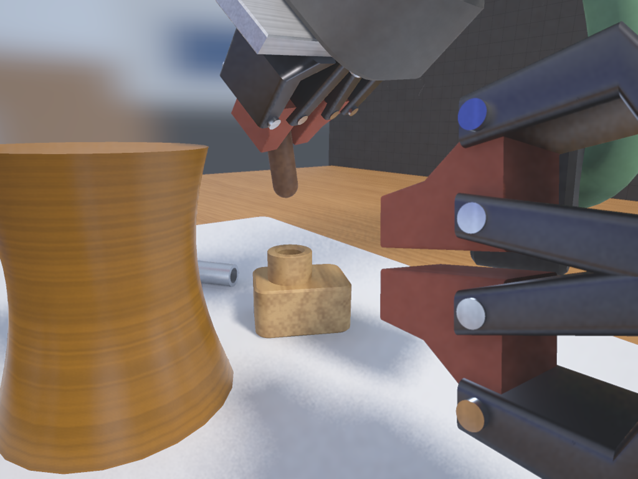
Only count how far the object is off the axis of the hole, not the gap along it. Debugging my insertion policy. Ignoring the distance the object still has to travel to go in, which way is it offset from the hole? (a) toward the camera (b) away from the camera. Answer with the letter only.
a

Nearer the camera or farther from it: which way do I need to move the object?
Farther from it.

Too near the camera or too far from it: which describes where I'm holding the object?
Too near the camera.

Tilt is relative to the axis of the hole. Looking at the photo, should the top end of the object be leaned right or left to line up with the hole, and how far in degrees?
Right, 8°

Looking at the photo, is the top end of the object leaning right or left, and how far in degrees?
Left, 8°

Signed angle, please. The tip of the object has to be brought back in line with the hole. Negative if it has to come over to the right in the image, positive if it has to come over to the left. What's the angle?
8°

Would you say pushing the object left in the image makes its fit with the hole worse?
Yes

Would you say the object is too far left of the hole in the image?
Yes

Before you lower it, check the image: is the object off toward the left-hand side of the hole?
Yes
